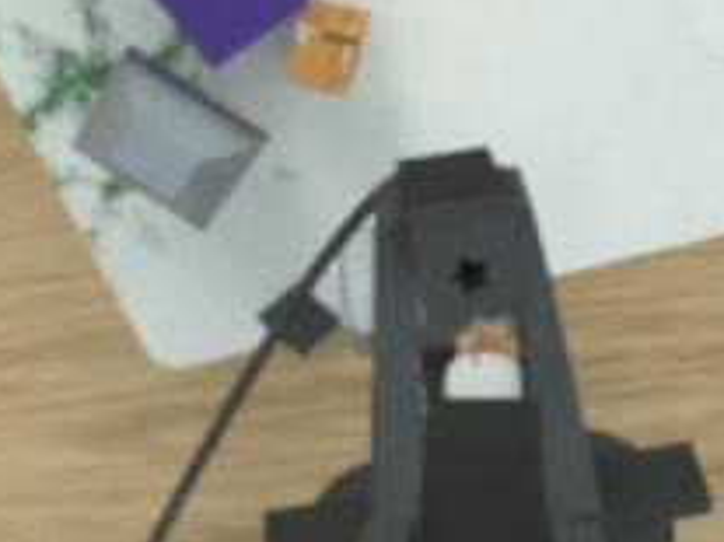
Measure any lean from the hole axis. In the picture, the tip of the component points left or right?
right
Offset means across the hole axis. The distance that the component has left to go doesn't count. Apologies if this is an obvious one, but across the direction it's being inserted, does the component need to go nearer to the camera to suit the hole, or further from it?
further
